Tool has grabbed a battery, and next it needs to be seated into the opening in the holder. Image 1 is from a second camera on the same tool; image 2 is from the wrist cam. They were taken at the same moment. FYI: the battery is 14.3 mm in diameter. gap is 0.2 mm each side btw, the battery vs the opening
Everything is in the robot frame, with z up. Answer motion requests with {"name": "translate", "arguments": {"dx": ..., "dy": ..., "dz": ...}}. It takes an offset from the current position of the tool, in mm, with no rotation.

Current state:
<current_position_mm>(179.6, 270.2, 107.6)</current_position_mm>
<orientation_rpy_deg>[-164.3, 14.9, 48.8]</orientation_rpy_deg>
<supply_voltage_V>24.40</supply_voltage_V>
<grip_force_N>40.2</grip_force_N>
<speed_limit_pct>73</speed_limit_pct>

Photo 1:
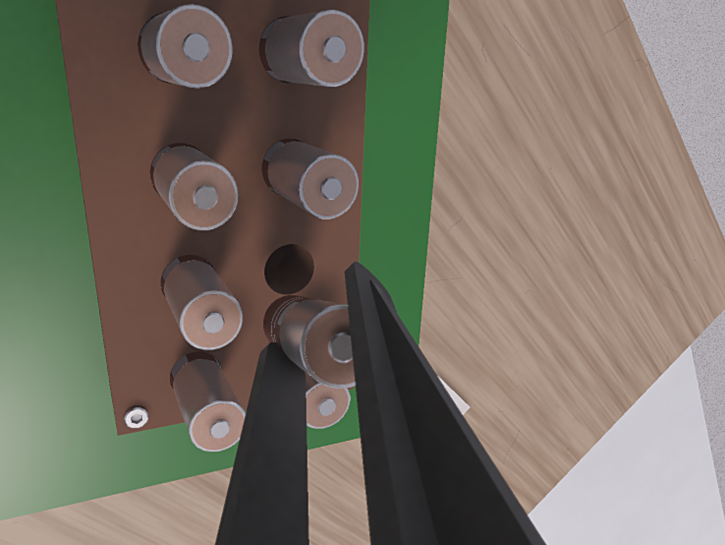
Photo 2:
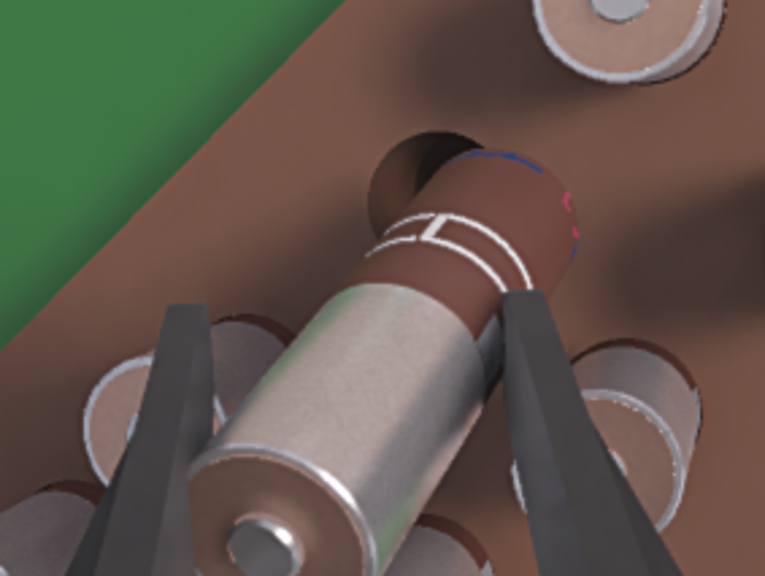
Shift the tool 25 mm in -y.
{"name": "translate", "arguments": {"dx": 0.0, "dy": -25.0, "dz": 0.0}}
